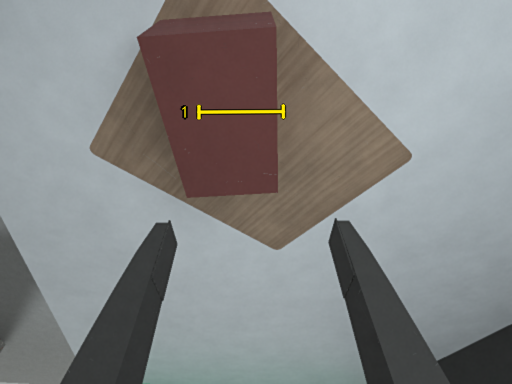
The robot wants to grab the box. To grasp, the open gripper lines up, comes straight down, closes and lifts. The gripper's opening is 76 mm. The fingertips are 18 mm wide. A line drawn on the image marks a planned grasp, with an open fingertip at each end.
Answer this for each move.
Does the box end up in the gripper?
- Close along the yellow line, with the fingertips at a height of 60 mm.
No.
